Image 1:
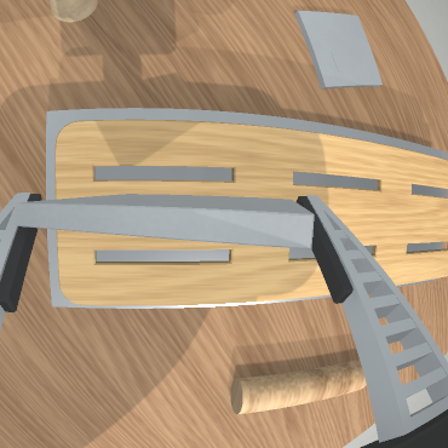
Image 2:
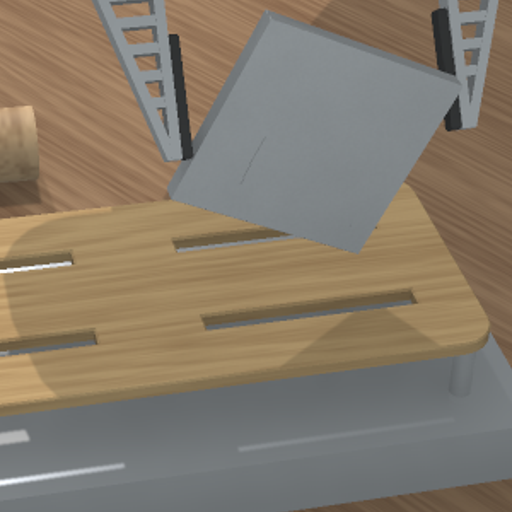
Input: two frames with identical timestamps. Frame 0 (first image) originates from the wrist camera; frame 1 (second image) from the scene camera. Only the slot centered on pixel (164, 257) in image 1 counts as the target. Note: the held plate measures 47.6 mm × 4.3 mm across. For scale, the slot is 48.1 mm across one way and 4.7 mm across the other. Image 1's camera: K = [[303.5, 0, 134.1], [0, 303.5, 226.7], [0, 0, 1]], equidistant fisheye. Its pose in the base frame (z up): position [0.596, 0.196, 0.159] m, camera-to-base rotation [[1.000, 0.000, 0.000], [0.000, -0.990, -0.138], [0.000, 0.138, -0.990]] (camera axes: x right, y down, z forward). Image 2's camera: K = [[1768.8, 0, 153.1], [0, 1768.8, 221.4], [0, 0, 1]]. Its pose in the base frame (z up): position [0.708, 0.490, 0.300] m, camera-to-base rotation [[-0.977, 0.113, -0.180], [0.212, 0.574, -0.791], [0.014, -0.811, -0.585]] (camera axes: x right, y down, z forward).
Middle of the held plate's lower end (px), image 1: (204, 203)
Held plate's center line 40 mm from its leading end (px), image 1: (149, 217)
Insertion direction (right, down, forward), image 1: [0.00, -0.14, 0.99]
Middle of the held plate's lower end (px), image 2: (264, 222)
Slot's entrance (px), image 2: (276, 232)
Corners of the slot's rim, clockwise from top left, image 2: (173, 238), (371, 215), (377, 227), (177, 250)
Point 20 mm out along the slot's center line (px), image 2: (281, 161)
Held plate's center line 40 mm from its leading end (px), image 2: (353, 71)
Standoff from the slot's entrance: 18.3 mm
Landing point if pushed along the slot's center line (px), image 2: (259, 288)
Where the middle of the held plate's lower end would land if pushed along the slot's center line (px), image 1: (192, 199)

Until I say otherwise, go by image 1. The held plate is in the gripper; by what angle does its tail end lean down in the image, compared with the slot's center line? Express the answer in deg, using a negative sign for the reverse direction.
0

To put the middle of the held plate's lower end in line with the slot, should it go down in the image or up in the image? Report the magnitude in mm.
Down, 19.7 mm

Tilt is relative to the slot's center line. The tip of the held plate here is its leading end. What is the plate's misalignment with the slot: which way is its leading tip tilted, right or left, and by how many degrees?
Right, 26 degrees

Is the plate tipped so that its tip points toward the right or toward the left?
Its tip points toward the right.

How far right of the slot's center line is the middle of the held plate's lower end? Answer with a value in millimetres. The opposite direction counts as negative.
9.2

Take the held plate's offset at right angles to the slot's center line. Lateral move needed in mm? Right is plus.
-9.2 mm

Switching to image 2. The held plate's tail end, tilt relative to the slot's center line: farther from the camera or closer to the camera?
Farther

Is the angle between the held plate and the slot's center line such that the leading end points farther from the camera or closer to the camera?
Closer
